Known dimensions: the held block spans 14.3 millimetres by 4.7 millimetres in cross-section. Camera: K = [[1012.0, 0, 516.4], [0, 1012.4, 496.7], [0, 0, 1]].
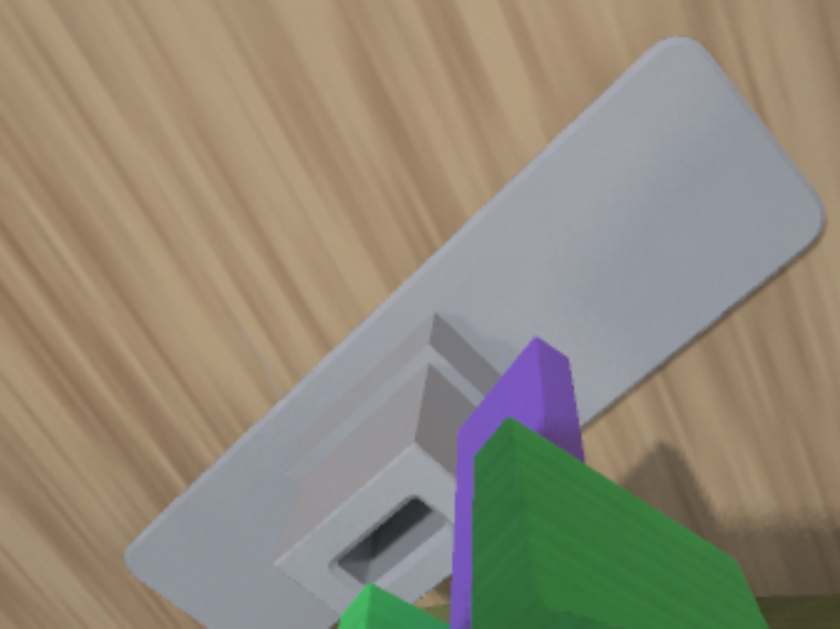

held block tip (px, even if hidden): [512, 393]
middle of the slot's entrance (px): [390, 548]
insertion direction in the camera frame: [0.00, -0.53, 0.85]
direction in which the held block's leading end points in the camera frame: [-0.03, -0.56, 0.83]
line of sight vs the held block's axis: 27.9°
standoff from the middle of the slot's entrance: 8.5 mm
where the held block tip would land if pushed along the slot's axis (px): [512, 360]

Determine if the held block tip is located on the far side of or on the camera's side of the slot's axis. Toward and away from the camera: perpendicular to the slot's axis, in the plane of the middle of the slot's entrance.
camera's side

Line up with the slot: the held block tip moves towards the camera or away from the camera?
away

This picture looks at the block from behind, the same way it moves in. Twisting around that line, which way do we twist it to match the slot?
Clockwise.

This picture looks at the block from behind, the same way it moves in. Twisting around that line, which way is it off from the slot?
Counterclockwise.

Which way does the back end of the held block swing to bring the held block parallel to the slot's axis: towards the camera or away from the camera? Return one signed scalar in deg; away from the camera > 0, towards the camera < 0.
-1.4

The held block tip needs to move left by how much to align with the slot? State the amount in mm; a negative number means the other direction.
12.1

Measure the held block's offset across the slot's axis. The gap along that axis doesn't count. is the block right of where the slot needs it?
yes
